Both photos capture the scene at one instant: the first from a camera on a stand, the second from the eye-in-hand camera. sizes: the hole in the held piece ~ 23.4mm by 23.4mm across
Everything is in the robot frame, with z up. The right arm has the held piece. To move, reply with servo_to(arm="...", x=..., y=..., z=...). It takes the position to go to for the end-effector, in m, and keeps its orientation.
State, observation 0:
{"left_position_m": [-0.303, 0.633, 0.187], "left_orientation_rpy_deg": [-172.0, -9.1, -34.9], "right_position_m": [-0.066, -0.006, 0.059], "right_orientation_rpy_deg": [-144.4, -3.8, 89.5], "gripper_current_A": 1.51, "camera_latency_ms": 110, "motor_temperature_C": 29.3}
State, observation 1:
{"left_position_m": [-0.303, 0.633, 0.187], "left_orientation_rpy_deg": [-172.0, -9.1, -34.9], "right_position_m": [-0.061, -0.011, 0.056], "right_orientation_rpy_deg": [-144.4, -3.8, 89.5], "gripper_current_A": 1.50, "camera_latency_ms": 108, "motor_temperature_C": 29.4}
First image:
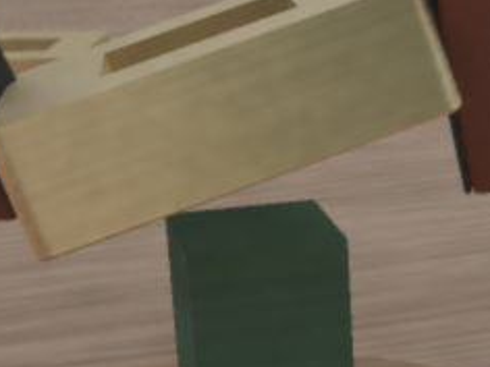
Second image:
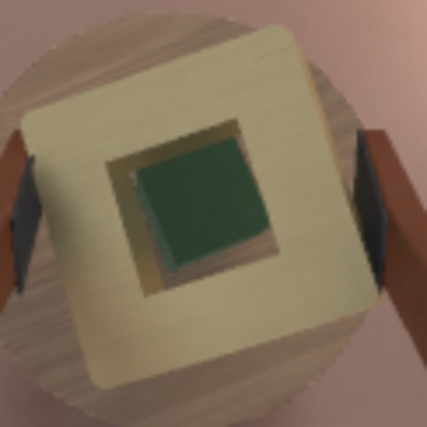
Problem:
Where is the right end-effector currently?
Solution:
[-0.061, -0.011, 0.056]
